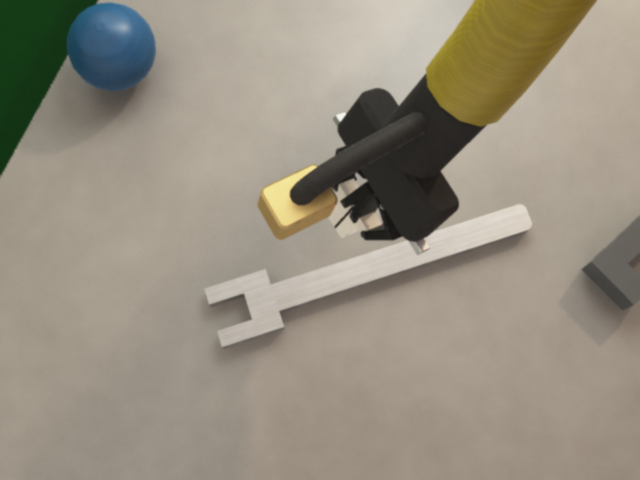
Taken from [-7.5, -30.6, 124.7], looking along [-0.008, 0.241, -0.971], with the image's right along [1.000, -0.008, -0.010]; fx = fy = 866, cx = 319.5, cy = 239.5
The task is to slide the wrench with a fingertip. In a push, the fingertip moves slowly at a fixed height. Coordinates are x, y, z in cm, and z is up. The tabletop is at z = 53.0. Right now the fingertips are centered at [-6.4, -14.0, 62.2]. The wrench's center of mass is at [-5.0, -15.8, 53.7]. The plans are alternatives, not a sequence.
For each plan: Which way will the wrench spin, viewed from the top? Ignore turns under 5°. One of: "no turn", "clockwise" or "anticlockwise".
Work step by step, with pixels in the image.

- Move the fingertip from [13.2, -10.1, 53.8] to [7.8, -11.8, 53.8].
Center of mass: [358, 272]
Path: [570, 203] to [508, 223]
The line of the push goes through the center of mass.
That leaves almost no lever to turn it.
Answer: no turn

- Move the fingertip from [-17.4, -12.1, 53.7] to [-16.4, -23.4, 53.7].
Center of mass: [358, 272]
Path: [210, 231] to [220, 365]
Looking along the push, its line passes 12.0 cm right of the center of mass.
Pushing on the right turns it counterclockwise.
Answer: anticlockwise

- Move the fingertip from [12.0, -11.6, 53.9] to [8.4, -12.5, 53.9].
Center of mass: [358, 272]
Path: [558, 220] to [515, 231]
The line of the push goes through the center of mass.
That leaves almost no lever to turn it.
Answer: no turn
